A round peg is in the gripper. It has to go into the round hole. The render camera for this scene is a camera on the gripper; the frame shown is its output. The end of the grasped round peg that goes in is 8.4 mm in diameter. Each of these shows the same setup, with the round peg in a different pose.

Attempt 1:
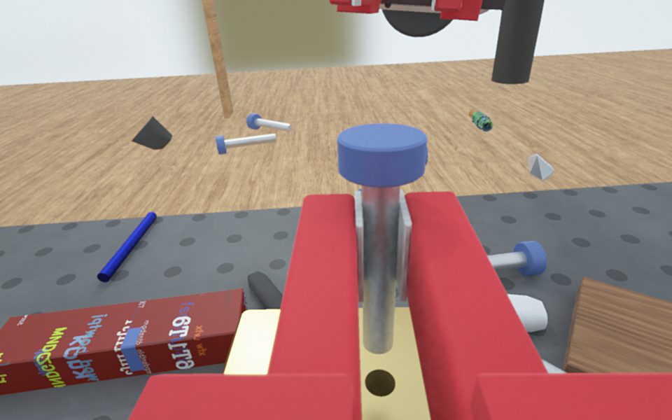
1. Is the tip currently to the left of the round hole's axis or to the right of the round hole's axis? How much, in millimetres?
1 mm left
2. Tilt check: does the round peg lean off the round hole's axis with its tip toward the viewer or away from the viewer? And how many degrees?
2° toward

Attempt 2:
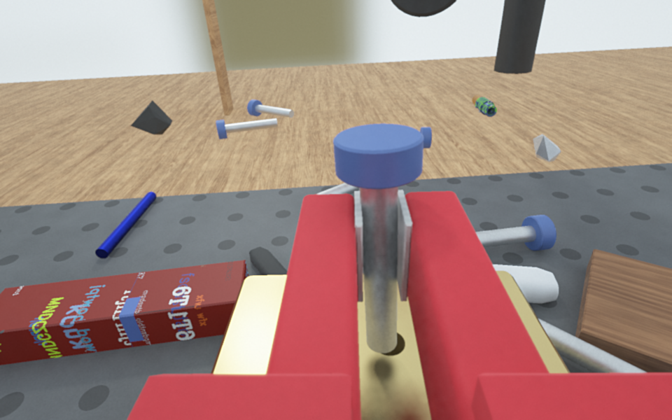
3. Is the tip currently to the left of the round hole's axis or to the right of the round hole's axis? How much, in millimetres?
2 mm left
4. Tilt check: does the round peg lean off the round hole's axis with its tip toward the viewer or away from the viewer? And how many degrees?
2° toward

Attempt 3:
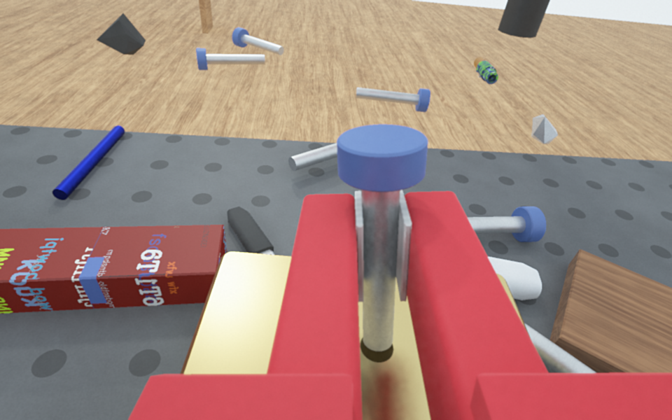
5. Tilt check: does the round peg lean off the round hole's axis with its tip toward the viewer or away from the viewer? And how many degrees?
6° toward
